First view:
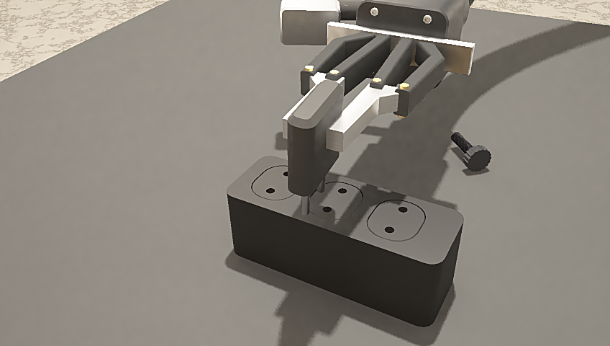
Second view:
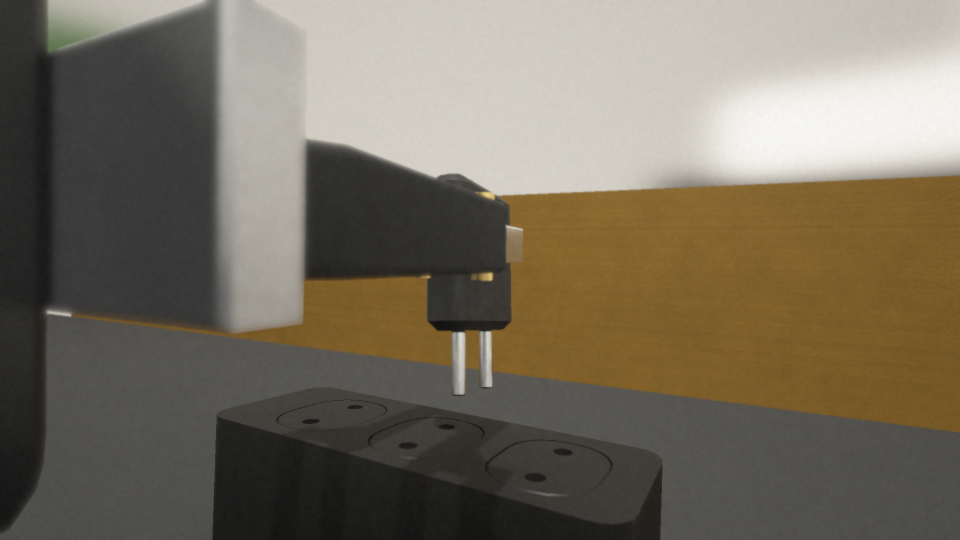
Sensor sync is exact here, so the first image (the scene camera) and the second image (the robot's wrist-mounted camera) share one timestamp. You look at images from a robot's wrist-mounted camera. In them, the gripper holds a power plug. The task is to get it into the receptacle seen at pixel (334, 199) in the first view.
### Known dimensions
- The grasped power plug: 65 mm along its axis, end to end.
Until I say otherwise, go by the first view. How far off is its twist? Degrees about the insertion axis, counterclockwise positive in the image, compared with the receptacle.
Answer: +3
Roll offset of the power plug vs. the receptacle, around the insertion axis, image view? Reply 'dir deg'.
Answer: ccw 3
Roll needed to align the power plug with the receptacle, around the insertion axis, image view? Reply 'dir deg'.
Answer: cw 3
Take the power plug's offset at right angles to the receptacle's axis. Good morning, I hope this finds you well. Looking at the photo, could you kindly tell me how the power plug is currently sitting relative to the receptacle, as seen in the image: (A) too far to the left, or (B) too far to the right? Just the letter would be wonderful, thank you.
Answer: A
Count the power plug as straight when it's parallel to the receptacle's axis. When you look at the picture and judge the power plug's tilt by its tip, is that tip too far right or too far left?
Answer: The tip is too far left.
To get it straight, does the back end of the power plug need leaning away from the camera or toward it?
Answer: Away from the camera
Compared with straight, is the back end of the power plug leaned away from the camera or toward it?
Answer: Toward the camera
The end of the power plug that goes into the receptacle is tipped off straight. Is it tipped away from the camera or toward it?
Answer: away
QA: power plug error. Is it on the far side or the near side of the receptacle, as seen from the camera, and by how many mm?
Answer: Near side, 14 mm
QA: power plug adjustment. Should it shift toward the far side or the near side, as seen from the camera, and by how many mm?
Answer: Far side, 14 mm
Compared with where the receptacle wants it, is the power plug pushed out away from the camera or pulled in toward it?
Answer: Pulled in
